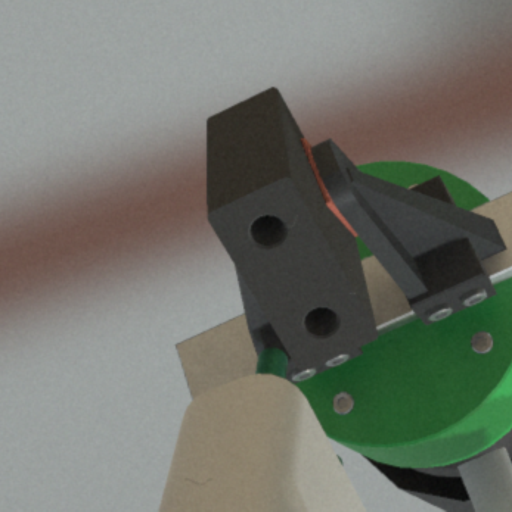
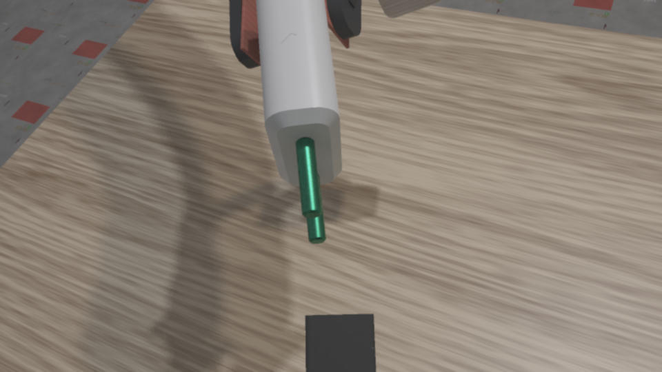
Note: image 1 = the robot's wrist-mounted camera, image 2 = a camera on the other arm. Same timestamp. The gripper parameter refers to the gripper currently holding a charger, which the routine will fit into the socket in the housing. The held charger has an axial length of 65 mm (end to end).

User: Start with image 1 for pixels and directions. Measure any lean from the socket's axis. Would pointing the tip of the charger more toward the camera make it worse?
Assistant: No

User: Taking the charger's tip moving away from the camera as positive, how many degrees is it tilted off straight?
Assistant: 5.0°

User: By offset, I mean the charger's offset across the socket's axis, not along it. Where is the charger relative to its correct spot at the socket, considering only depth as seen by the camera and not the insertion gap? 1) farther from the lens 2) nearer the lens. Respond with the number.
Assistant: 1

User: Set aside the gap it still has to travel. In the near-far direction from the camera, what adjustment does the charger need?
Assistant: Move it nearer the camera.

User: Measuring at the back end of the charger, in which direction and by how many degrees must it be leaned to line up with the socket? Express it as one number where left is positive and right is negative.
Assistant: -7.1°

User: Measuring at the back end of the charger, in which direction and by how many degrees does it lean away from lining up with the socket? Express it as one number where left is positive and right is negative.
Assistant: +7.1°

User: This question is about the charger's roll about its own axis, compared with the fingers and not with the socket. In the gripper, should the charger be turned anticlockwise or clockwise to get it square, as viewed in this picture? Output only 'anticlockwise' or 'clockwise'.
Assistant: clockwise

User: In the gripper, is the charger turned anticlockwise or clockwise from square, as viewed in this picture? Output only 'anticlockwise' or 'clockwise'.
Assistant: anticlockwise

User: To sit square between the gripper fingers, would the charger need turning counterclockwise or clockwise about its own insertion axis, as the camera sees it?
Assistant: Clockwise

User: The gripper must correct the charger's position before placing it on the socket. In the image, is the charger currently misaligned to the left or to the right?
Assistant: To the left

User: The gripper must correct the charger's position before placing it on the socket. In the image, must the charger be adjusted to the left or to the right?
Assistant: To the right
